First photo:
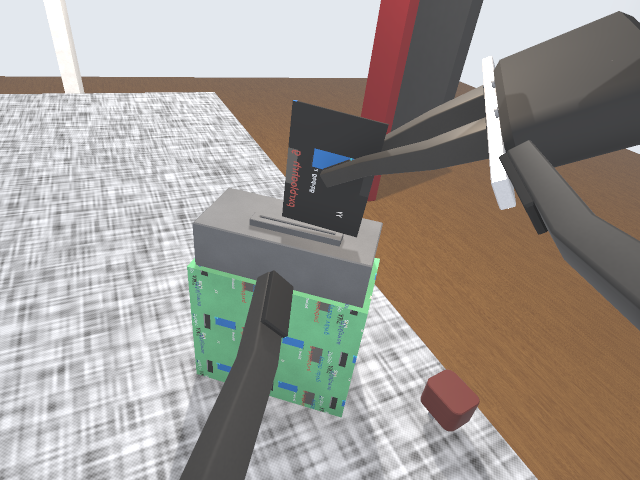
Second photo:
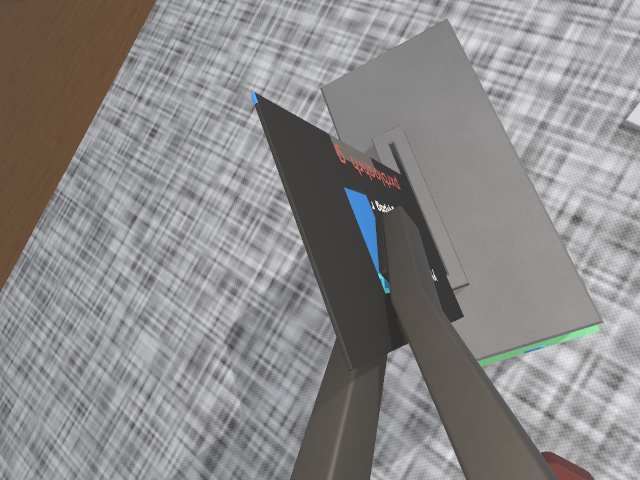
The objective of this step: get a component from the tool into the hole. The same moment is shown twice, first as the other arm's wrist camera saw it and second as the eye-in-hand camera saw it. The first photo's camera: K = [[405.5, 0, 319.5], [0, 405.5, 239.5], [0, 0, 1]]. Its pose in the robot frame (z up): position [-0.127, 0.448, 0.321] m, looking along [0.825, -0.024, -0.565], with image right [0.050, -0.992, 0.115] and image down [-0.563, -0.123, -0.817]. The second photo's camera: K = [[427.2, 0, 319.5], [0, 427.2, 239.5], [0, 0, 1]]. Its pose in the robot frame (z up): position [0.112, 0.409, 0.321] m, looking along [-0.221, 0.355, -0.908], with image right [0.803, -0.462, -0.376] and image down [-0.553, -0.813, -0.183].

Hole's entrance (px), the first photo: [296, 224]
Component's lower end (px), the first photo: [319, 226]
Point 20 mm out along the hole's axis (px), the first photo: [299, 199]
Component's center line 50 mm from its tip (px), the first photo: [330, 166]
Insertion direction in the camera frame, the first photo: [-0.11, 0.82, 0.56]
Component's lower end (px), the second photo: [430, 243]
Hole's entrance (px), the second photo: [416, 205]
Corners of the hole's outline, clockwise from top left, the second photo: [388, 145], [393, 143], [446, 272], [441, 274]
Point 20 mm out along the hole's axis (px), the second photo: [405, 189]
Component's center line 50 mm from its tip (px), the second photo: [375, 233]
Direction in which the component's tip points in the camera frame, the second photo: [0.50, 0.06, 0.86]
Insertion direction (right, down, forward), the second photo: [0.38, 0.18, 0.91]
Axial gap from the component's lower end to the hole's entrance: 2.9 mm
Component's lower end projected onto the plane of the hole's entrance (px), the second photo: [432, 244]
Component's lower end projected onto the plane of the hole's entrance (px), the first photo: [318, 230]
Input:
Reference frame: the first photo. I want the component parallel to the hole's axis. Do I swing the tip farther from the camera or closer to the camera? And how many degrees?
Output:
Closer, 10 deg
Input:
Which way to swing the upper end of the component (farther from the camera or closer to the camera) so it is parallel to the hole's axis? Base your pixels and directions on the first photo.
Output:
Farther
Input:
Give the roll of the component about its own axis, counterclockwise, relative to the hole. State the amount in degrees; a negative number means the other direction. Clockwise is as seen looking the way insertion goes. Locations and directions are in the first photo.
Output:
+1
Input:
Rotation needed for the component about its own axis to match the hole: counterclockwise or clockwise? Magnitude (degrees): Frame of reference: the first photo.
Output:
Clockwise, 1 deg
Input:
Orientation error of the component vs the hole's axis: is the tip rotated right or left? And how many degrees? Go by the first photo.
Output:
Left, 2 deg
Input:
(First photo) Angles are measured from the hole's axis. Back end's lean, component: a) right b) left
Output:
a
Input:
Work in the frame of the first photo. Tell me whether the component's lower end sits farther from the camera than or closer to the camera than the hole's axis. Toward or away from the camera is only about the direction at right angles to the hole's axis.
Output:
Closer
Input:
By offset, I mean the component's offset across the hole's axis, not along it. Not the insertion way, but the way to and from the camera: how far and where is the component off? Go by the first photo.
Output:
3.4 mm too close to the camera
